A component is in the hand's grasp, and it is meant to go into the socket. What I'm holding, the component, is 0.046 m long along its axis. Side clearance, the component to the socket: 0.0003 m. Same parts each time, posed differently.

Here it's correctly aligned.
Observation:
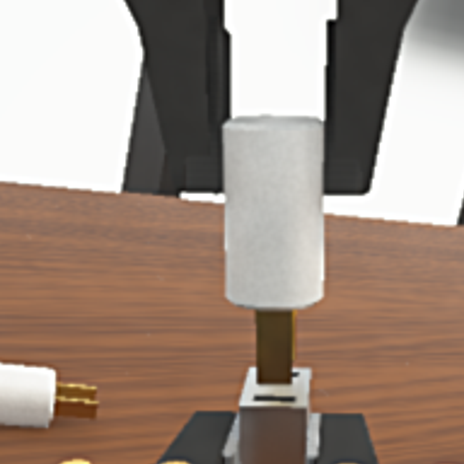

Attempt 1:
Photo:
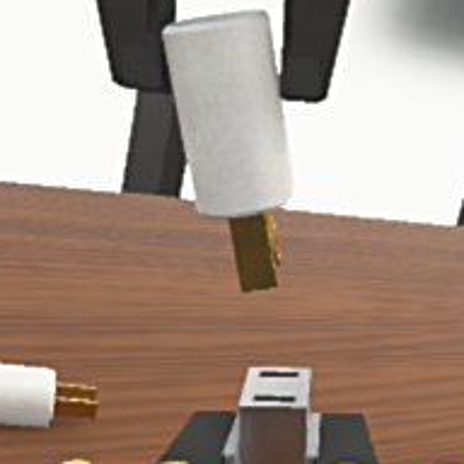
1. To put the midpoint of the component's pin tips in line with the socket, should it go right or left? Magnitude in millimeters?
right, 2.6 mm
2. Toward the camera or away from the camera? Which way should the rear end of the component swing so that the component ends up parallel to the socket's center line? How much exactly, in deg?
away, 5.1 degrees
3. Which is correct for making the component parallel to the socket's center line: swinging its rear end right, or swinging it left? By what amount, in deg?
right, 8.6 degrees
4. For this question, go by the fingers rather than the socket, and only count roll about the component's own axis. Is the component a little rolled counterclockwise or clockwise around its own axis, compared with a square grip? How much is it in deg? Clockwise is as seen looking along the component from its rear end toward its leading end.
counterclockwise, 0.7 degrees
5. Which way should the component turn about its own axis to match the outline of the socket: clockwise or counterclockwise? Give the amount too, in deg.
clockwise, 1.3 degrees
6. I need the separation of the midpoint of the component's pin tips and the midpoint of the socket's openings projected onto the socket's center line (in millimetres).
19.5 mm

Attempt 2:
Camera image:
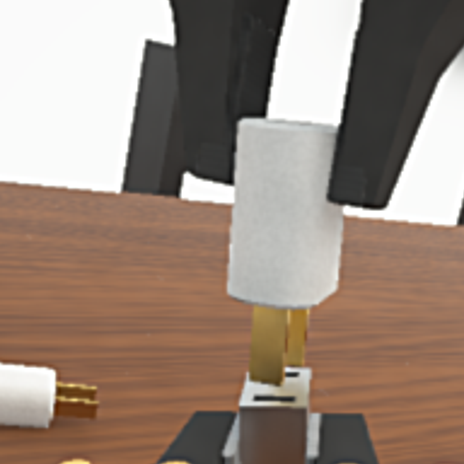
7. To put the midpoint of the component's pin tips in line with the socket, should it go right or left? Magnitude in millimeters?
0.0 mm
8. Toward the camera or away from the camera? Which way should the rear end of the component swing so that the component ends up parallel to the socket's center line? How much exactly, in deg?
toward, 2.3 degrees
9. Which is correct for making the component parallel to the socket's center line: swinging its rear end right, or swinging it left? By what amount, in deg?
left, 4.8 degrees
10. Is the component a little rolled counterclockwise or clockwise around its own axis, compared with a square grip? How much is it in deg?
0.0 degrees
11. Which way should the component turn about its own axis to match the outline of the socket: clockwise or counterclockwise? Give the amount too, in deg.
counterclockwise, 14.1 degrees
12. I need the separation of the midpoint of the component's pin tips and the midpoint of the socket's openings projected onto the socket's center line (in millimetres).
2.3 mm

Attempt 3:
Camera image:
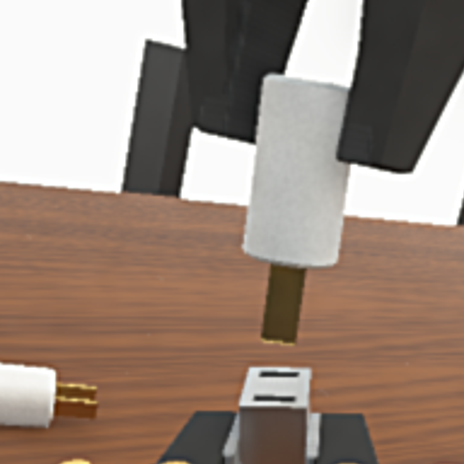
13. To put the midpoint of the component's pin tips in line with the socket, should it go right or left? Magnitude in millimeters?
left, 0.6 mm
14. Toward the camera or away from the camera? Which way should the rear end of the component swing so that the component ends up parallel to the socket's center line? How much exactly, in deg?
toward, 0.9 degrees
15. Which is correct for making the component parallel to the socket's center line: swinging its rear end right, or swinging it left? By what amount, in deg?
left, 7.7 degrees
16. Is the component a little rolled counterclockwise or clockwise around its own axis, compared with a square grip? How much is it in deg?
counterclockwise, 29.8 degrees
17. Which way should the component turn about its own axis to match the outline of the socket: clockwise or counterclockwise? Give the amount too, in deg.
clockwise, 1.0 degrees
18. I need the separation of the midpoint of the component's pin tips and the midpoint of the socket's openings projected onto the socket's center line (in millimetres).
9.4 mm

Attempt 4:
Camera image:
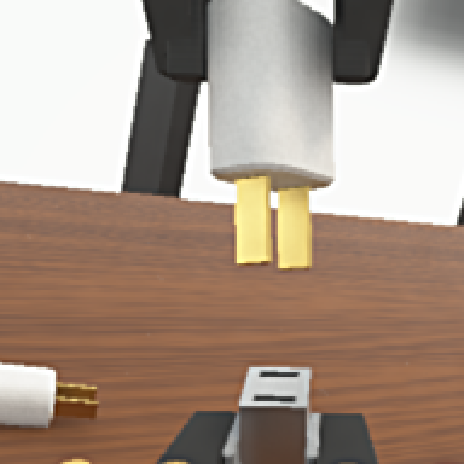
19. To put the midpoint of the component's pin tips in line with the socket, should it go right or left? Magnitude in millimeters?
right, 0.2 mm
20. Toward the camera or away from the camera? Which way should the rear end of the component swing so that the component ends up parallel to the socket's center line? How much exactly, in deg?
toward, 18.5 degrees
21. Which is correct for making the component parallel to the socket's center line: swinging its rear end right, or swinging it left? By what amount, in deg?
right, 0.5 degrees
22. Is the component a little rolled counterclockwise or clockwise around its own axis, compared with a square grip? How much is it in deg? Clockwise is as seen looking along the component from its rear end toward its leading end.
clockwise, 31.1 degrees
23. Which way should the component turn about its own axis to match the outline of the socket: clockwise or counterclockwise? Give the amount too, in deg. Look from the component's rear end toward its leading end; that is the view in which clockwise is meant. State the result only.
counterclockwise, 30.8 degrees
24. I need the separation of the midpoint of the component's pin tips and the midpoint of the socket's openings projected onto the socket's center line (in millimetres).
22.6 mm
